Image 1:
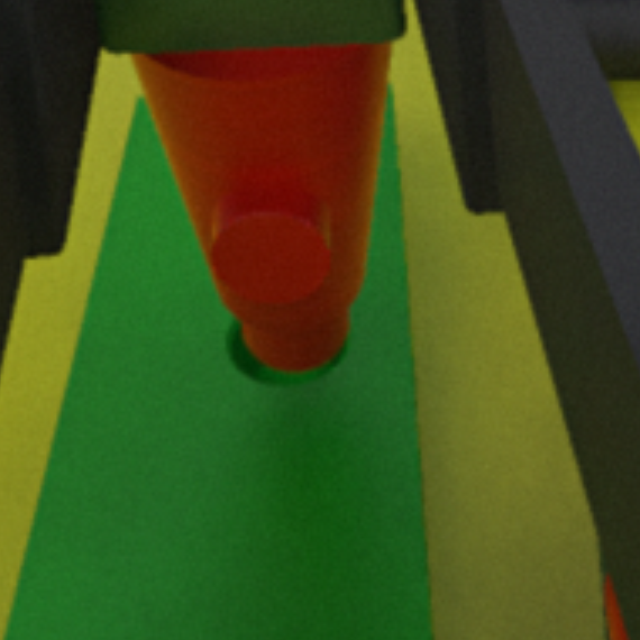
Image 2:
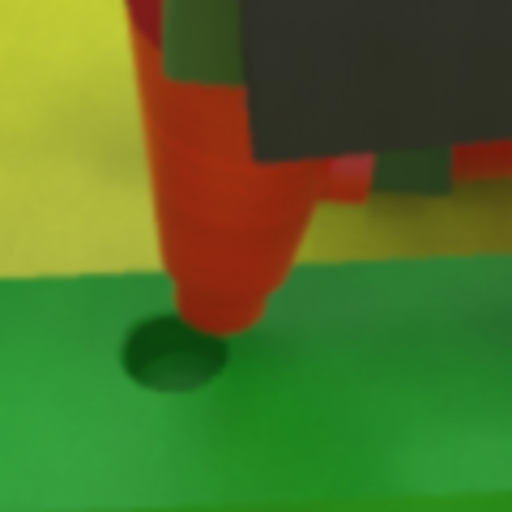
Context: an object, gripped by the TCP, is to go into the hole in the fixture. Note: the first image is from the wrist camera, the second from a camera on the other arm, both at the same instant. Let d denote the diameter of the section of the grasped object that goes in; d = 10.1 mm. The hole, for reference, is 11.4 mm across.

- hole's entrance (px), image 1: [288, 336]
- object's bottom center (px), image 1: [296, 325]
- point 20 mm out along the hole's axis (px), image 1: [267, 153]
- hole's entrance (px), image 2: [174, 348]
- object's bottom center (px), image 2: [219, 301]
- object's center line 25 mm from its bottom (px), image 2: [242, 122]
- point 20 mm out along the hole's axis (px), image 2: [155, 218]
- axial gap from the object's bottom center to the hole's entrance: 5.7 mm
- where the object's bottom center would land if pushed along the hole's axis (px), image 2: [223, 336]
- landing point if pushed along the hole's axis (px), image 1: [302, 378]

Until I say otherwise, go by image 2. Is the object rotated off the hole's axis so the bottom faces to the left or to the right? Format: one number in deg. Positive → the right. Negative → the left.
-9.6

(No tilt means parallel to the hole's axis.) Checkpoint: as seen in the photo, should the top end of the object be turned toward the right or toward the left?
left

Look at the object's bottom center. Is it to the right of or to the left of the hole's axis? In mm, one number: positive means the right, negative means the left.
5.5

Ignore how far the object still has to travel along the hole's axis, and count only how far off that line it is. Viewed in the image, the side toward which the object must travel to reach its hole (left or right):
Left

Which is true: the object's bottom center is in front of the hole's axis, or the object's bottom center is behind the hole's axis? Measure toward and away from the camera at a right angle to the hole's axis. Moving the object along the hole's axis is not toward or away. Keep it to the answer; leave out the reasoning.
behind

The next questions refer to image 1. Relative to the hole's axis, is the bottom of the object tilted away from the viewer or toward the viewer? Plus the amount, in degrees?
away, 9.6 degrees

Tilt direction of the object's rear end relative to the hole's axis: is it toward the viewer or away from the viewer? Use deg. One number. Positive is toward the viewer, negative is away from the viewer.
9.6
